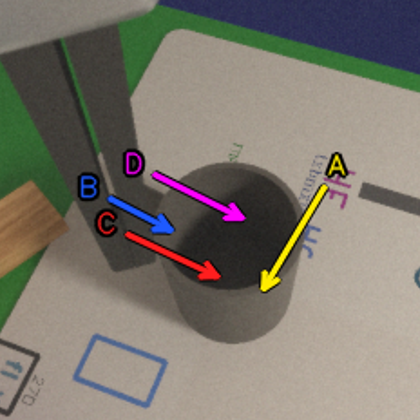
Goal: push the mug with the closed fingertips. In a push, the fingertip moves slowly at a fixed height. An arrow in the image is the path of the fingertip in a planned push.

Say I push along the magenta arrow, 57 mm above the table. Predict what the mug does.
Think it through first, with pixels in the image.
The push goes from [155, 174] to [241, 218].
In the image, it goes mostly right.
The center of mass is at [222, 260]. Projected to the push's height, it's at [220, 242].
The push's line passes above the center of mass.
Pushing right, above the center of mass, turns it clockwise.
Answer: It slides, and turns clockwise by about 30° (seen from above).
